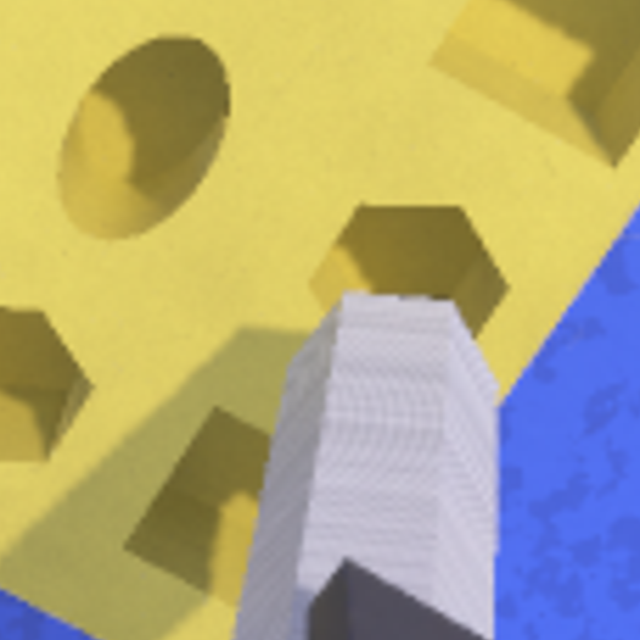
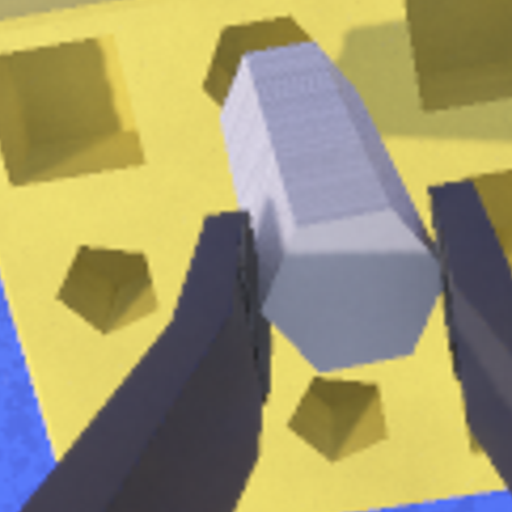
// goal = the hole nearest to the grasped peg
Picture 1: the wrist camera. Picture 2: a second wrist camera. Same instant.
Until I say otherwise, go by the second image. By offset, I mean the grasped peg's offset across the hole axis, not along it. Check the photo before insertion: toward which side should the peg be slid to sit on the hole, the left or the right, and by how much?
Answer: The left, 4.2 mm
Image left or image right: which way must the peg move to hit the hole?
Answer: Image left
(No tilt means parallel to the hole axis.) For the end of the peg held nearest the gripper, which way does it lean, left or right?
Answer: right
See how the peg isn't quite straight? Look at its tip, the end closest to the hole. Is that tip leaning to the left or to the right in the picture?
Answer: Left
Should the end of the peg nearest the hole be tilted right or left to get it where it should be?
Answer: right
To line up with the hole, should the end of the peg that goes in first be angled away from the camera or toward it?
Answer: toward
